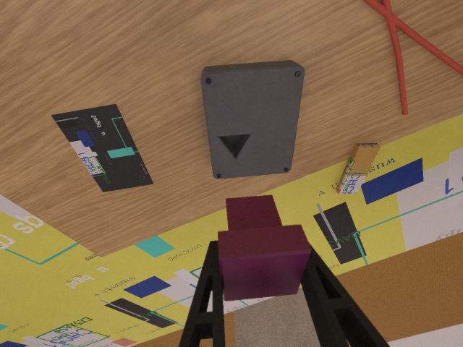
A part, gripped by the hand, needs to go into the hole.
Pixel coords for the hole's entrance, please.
(235, 144)

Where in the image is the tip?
(248, 204)

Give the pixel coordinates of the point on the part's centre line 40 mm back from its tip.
(261, 270)

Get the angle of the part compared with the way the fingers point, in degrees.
0.0°

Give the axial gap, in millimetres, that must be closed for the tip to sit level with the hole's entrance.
74 mm

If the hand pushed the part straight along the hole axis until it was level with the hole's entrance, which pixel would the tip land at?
(235, 142)

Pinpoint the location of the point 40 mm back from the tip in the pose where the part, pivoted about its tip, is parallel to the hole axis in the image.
(261, 270)

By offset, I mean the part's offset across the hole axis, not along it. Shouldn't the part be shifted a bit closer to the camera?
No

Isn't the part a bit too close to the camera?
Yes

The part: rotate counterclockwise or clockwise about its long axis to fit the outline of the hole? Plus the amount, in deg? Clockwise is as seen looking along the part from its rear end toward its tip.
Counterclockwise, 1.1°
